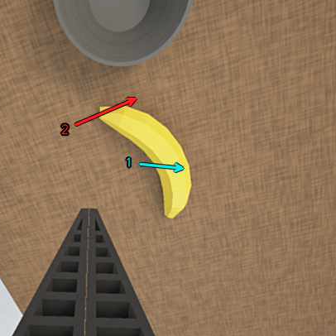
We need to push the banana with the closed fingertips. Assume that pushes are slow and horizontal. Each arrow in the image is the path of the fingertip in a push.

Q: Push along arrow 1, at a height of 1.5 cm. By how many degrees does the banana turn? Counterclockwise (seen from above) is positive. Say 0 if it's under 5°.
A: 13
